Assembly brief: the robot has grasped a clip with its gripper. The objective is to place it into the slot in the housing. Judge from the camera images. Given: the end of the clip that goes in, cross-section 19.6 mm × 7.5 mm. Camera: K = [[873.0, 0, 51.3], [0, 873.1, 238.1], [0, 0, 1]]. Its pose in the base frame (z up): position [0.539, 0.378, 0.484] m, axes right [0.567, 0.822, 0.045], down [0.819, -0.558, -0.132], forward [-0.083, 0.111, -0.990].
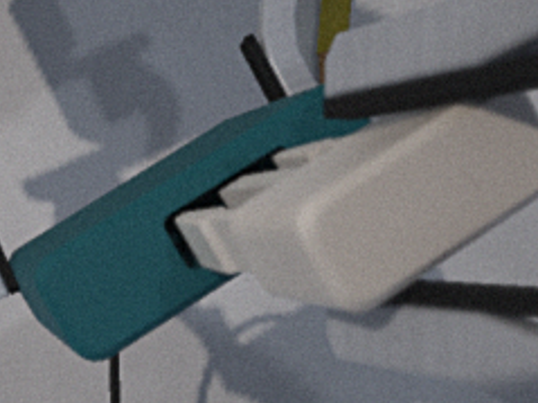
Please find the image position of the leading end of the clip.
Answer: (244,208)
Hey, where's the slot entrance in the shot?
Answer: (238,207)
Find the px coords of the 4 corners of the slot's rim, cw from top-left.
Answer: (159,220), (284,142), (314,194), (191,274)
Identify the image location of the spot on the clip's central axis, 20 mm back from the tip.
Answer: (310,203)
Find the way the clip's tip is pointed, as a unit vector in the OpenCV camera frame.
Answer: [-0.14, -0.01, 0.99]
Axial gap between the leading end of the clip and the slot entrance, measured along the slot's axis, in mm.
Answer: 3.4 mm
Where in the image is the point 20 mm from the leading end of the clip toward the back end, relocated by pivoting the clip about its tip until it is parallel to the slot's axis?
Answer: (310,204)
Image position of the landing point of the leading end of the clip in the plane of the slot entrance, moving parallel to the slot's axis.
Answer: (235,209)
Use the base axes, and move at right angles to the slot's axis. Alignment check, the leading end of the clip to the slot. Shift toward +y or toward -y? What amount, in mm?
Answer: +y, 0.4 mm
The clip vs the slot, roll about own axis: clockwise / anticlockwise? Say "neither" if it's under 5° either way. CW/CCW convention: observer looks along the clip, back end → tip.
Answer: neither
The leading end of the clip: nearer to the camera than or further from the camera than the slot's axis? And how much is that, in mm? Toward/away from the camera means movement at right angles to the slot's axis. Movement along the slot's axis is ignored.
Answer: Nearer, 0.4 mm
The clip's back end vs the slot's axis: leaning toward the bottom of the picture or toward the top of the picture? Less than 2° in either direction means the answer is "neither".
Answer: neither
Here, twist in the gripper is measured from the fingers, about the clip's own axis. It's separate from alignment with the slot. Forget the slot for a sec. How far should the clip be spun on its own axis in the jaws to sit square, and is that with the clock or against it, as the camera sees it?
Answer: 31 degrees with the clock
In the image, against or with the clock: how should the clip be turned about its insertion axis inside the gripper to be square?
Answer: with the clock
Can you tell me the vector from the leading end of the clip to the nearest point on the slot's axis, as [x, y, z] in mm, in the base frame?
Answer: [0.0, 0.4, 0.0]
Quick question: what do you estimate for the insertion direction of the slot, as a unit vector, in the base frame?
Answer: [-0.17, 0.00, -0.99]
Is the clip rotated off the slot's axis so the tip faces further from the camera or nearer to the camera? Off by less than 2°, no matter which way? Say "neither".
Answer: neither
